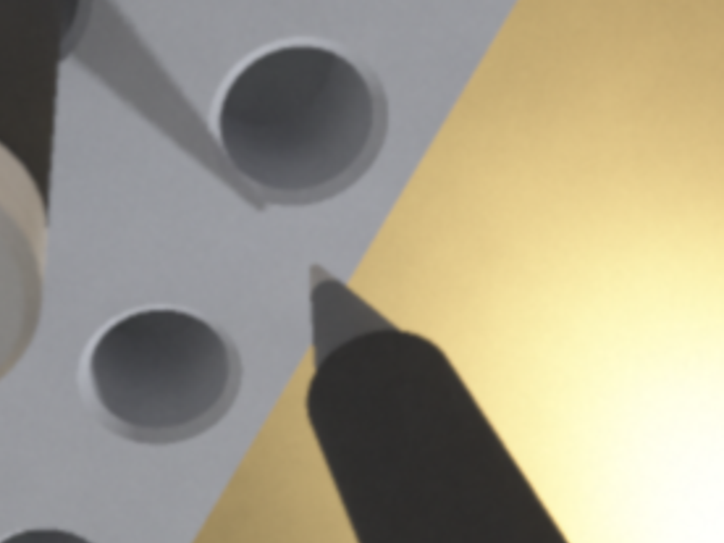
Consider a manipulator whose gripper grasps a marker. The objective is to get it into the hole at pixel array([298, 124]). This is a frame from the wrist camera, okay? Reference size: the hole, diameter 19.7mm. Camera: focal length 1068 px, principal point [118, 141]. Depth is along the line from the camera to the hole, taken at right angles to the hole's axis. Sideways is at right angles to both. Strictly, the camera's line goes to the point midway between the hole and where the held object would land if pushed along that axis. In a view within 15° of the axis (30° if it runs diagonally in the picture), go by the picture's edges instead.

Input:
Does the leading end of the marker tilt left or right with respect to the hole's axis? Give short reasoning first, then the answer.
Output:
Leading end at [315, 269]
30 mm back along its center line: [387, 408]
If it were straight, that would be at [374, 409]
The difference has a component of 12.9 px right
At about 9.82 px/mm, that's 12.9 / 9.82 = 1.3 mm
Its back end leans asin(1.3 / 30) = 2° that way, so its leading end points left
Answer: left
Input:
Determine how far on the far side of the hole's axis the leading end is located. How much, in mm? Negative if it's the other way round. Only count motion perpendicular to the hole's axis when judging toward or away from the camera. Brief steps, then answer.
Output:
Leading end at [315, 269], hole at [298, 124]
Gap along the axis ≈ 4.5 mm
Pushed straight in, it lands at [308, 253]
Its miss has a component of 121.7 px farther from the camera
Scale that way ≈ 6.94 px/mm
Offset = 121.7 / 6.94 = 17.5 mm
Answer: 17.5
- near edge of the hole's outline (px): [268, 57]
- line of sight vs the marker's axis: 32 deg
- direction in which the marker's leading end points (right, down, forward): [-0.08, -0.37, 0.93]
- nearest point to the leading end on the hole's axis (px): [305, 137]
